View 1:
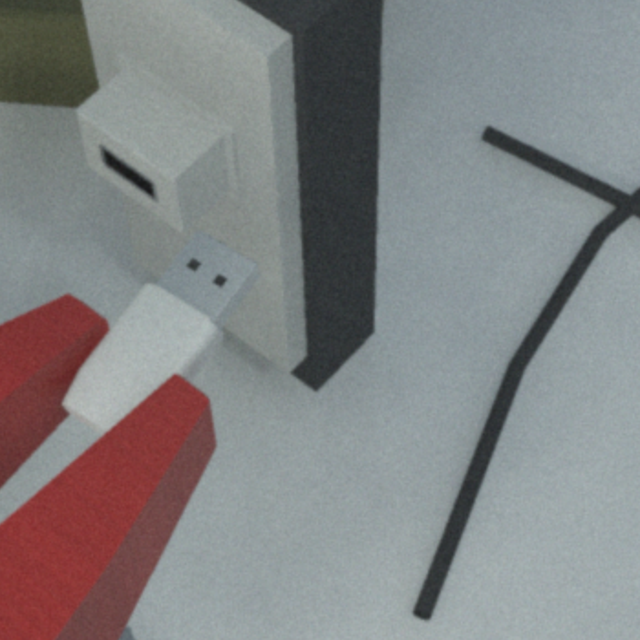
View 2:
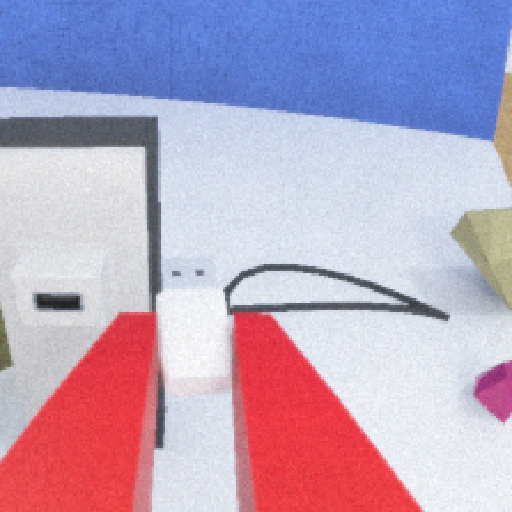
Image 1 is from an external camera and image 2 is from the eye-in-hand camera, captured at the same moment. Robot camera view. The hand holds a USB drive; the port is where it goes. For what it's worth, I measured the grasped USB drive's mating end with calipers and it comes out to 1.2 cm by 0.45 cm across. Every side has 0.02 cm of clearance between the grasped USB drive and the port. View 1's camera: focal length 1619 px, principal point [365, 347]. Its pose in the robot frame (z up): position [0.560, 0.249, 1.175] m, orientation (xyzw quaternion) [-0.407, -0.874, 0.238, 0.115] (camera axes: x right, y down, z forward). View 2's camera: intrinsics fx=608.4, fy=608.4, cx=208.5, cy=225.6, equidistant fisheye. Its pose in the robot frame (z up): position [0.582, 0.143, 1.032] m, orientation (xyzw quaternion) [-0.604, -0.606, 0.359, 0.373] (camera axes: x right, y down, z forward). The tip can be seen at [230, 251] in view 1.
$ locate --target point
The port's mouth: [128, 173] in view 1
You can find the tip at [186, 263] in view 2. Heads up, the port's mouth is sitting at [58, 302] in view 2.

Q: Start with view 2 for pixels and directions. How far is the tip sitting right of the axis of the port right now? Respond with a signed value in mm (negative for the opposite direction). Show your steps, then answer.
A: Tip at [186, 263], port at [58, 302]
Gap along the axis ≈ 9.3 mm
Pushed straight in, it lands at [187, 244]
Its miss has a component of 114.9 px right
Scale that way ≈ 3.9 px/mm
Offset = 114.9 / 3.9 = 29.5 mm
=> +29.5
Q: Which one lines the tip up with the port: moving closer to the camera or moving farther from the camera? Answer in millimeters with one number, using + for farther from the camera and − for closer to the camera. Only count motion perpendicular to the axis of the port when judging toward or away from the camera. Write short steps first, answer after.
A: View 2: tip at [186, 263], port at [58, 302]
View 1: tip at [230, 251], port at [128, 173]
Let g be the gap along the axis, d the offset away from view 2's camera, and s the offset to the right in view 2
s ≈ 29.5 mm
In view 2 it looks -18.1 mm out along the axis: 0.6 g + 0.79 d - 0.12 s = -18.1
In view 1 it looks -3.7 mm out along the axis: 0.93 g + 0.35 d - 0.12 s = -3.7
Solving: g = 9.5 mm, d = -25.6 mm
=> +25.6
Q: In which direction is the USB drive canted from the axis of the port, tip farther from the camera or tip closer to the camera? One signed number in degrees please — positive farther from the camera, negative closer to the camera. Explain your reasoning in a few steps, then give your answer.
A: If it were straight, the USB drive would be seen about 31° from end-on
It's seen about 41° from end-on
Its rear end leans 41 - 31 = 10° farther from the camera, so its tip points closer to the camera
=> -10
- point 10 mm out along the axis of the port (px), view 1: [89, 208]
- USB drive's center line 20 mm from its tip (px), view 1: [156, 348]
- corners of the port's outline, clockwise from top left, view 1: [102, 147], [152, 183], [155, 199], [105, 164]
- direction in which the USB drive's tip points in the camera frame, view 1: [0.56, -0.78, 0.27]
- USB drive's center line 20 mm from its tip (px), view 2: [192, 326]
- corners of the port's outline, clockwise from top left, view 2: [34, 293], [79, 295], [81, 310], [37, 308]
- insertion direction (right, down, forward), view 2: [-0.01, -0.46, 0.89]
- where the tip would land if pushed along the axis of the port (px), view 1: [268, 215]
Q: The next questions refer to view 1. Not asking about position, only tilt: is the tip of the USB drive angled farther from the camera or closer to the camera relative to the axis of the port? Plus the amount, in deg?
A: 7 degrees closer
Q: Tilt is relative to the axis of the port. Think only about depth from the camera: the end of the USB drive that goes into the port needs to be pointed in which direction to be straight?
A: Away from the camera
